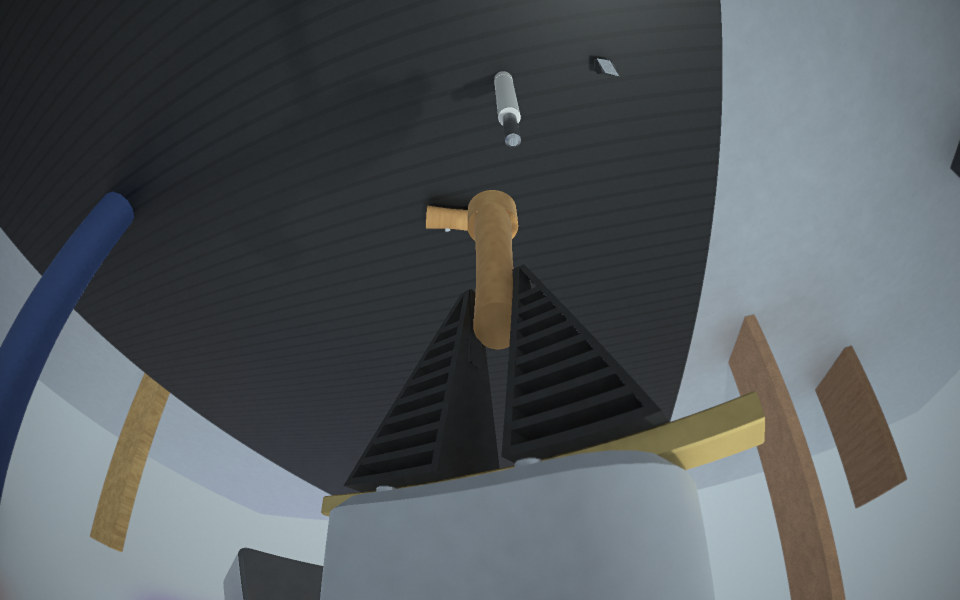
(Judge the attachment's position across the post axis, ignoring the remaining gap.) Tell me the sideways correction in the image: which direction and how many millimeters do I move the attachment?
Right, 12 mm
